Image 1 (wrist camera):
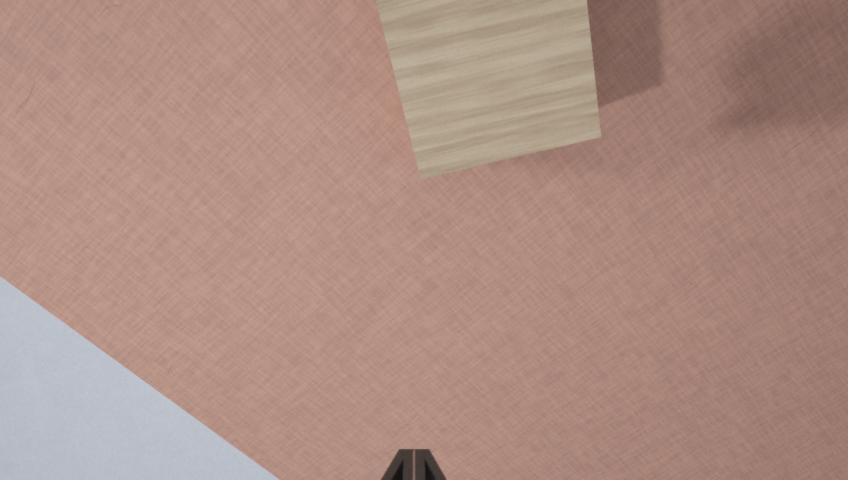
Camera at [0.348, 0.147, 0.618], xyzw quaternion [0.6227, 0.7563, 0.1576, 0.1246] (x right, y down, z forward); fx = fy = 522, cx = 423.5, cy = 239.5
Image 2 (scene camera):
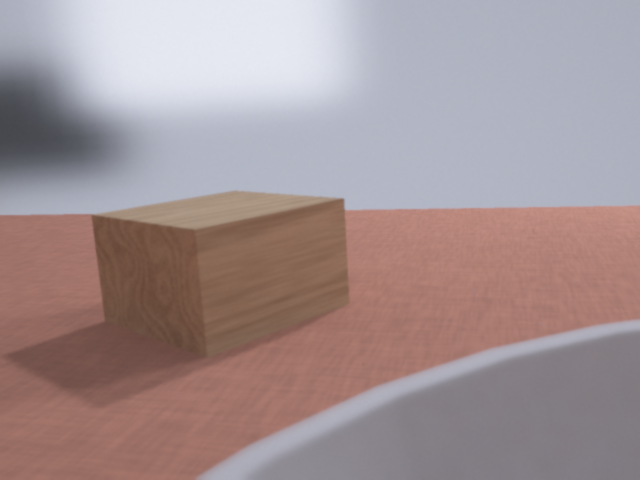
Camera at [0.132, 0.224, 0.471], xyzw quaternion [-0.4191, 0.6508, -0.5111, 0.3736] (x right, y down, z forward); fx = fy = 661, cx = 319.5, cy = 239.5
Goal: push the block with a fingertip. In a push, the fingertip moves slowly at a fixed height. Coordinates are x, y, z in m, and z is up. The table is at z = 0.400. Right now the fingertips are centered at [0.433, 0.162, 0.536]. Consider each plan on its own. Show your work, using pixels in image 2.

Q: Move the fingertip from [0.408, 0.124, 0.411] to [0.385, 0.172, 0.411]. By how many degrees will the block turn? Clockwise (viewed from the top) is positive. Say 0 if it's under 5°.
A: Center of mass: [223, 260]
Path: [307, 242] to [213, 267]
Looking along the push, its line passes 0.023 m right of the center of mass.
Pushing on the right turns it counterclockwise.
Answer: -28

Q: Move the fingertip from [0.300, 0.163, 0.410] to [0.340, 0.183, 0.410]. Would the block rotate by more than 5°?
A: Center of mass: [223, 260]
Path: [311, 328] to [210, 304]
Looking along the push, its line passes 0.017 m left of the center of mass.
Pushing on the left turns it clockwise.
Answer: Yes.
